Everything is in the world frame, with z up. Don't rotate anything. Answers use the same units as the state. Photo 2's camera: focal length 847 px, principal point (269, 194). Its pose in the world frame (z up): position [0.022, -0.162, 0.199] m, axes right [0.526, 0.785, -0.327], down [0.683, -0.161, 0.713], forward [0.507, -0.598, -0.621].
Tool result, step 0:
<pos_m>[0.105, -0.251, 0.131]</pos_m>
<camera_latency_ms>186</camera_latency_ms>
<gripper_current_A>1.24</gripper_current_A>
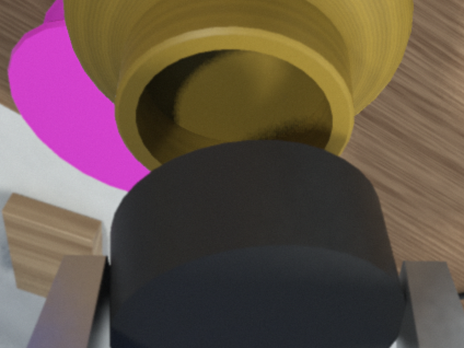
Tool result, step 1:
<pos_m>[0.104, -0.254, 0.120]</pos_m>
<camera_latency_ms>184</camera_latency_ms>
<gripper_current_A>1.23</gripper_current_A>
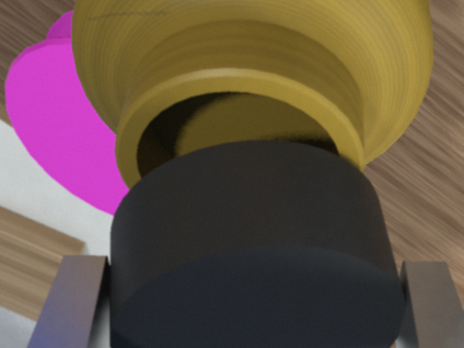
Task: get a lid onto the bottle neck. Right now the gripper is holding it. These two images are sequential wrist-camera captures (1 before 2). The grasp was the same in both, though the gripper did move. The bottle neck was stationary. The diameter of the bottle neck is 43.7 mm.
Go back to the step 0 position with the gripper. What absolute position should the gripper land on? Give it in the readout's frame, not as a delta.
[0.105, -0.251, 0.131]

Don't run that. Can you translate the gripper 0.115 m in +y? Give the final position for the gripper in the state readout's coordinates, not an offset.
[0.104, -0.139, 0.120]
